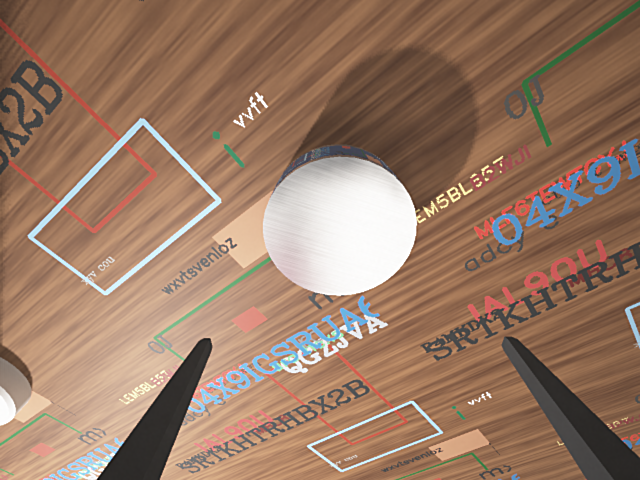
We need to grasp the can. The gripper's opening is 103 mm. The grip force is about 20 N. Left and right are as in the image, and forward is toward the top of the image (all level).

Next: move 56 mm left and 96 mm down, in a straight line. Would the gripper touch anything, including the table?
Yes

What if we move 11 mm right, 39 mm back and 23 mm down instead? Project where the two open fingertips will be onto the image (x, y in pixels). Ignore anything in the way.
(263, 366) and (479, 365)

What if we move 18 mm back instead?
(219, 377) and (489, 376)

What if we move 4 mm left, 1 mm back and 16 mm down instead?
(215, 315) and (471, 313)

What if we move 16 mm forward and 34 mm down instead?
(231, 255) and (471, 252)
